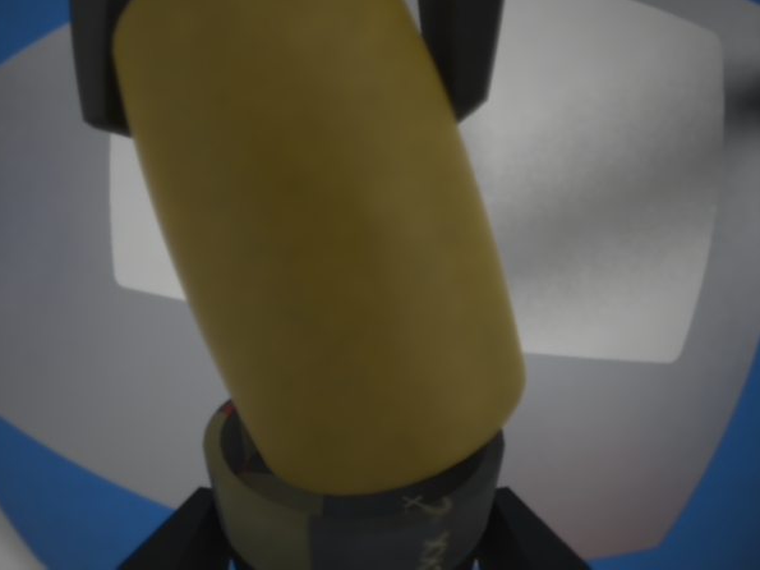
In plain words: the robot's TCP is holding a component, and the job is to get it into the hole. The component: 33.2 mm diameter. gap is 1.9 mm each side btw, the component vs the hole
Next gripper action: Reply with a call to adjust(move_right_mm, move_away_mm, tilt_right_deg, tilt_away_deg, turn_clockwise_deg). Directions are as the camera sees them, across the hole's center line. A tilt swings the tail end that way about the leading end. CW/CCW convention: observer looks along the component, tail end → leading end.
adjust(-4.4, 4.3, 19, 1, 0)
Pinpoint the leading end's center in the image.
[388, 395]
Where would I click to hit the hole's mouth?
[353, 424]
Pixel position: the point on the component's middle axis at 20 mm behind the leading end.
[331, 239]
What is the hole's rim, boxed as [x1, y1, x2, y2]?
[220, 371, 487, 517]
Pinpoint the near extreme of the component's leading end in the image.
[395, 487]
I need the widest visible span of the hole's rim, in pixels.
267
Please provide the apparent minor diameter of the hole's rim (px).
147
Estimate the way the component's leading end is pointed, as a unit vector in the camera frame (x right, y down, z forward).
[0.33, 0.93, 0.14]
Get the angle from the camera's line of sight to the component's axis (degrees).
62
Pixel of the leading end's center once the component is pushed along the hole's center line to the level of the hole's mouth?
[386, 442]
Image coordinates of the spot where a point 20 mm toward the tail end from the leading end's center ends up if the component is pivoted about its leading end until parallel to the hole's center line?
[392, 229]
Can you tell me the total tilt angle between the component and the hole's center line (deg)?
19
